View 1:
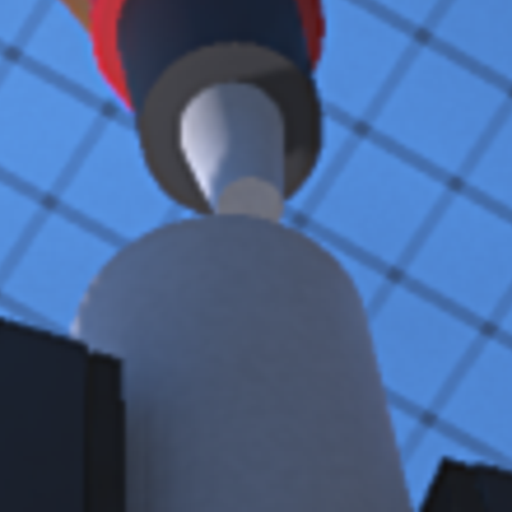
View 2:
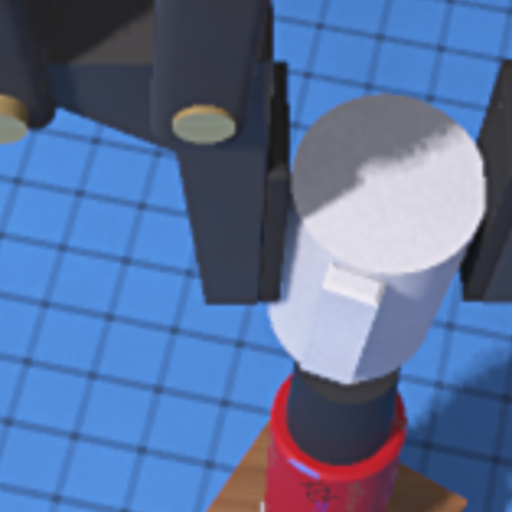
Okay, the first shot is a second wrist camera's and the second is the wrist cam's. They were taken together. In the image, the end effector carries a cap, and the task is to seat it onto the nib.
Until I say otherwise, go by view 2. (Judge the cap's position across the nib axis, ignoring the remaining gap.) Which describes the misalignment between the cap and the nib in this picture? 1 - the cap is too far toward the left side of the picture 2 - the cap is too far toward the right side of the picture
1

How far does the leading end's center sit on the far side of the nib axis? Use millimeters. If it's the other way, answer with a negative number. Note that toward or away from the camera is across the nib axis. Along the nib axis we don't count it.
-4

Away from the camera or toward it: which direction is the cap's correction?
Away from the camera.

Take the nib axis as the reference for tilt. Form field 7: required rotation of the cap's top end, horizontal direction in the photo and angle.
Left, 4°

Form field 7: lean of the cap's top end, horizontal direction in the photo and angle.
Right, 4°

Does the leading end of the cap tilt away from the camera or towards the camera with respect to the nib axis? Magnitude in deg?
away, 7 deg

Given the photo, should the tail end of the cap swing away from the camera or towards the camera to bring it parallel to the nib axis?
away
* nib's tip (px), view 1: (249, 209)
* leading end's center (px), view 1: (219, 340)
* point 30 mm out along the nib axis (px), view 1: (317, 499)
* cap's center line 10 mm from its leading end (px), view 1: (236, 461)
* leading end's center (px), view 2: (350, 303)
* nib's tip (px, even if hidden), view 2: (356, 311)
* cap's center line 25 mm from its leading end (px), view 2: (383, 199)
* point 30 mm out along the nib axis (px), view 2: (381, 156)
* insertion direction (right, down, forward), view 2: [0.00, 0.42, 0.91]
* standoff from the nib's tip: 9 mm
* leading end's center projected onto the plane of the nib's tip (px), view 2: (343, 344)
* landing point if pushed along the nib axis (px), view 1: (205, 261)
